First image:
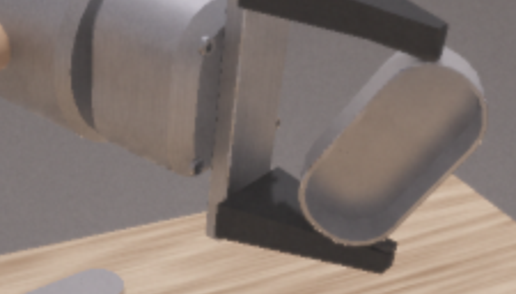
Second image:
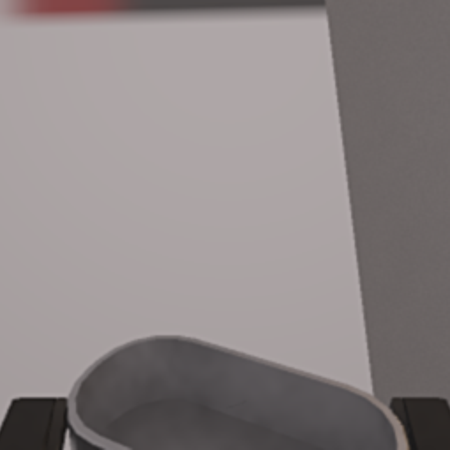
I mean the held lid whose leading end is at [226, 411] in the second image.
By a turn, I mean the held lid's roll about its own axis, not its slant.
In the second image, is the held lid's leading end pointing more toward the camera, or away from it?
Toward
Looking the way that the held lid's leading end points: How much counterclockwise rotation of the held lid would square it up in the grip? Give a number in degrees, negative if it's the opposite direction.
-30.3
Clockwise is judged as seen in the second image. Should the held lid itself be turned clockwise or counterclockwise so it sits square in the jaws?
Counterclockwise
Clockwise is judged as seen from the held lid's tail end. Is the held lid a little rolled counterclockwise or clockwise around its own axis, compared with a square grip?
Counterclockwise
